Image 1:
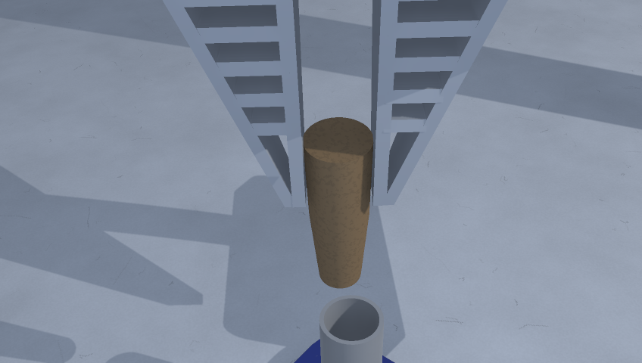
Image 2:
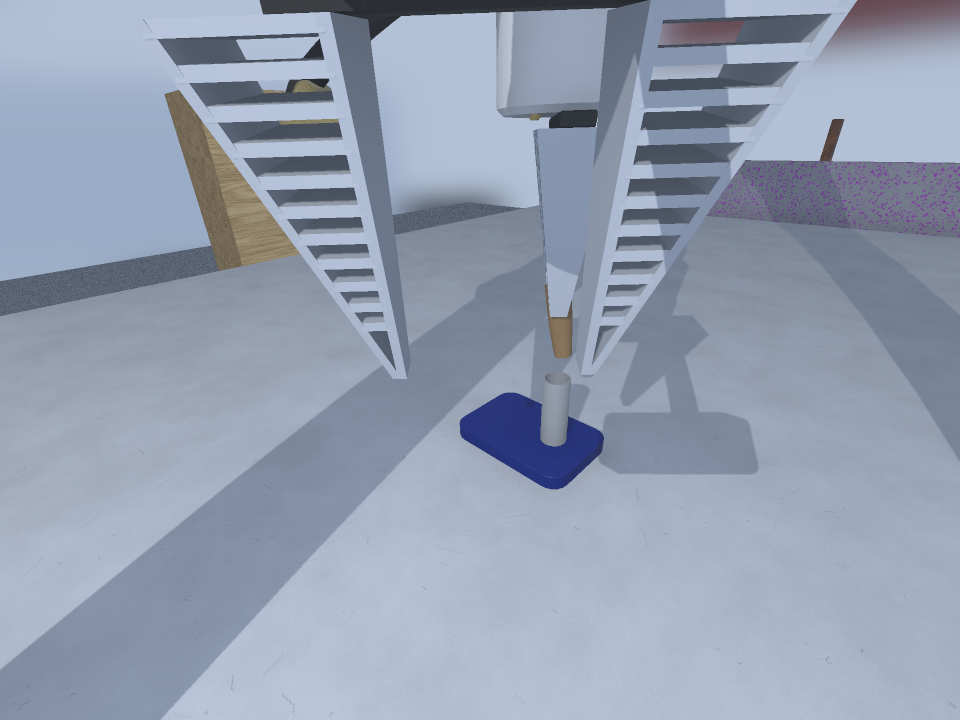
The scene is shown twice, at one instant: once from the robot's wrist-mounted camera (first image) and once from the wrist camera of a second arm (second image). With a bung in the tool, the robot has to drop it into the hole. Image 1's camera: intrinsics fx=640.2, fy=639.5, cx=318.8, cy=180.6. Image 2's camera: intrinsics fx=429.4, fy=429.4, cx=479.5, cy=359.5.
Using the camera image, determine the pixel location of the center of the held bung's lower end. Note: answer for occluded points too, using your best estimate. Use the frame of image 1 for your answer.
[340, 271]
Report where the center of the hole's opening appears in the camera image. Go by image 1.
[351, 318]
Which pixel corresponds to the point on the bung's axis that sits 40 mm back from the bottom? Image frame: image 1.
[338, 154]
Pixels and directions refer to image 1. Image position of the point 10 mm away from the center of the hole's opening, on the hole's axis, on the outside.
[351, 292]
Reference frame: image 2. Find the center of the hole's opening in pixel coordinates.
[557, 378]
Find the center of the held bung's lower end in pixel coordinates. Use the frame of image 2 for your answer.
[562, 354]
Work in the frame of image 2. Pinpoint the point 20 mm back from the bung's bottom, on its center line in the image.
[560, 324]
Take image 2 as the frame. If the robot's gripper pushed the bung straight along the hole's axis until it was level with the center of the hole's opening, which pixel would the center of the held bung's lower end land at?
[561, 375]
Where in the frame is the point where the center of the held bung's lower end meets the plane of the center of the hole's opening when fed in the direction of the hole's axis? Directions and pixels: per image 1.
[340, 311]
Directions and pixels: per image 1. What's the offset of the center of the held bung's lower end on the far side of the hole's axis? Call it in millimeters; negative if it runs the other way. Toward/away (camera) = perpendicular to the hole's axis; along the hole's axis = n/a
2.7
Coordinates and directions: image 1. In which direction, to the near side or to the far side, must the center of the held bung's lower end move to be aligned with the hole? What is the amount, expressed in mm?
near side, 2.7 mm
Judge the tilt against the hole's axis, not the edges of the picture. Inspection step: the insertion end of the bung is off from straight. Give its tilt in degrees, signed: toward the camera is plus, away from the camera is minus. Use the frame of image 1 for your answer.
-7°
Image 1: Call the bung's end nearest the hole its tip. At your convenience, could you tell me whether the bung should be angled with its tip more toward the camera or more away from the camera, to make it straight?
Toward
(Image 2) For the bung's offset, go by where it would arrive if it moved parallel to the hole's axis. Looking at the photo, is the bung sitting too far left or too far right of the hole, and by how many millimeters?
Too far right, 2.4 mm
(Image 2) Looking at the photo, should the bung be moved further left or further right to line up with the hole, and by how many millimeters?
Further left, 2.4 mm
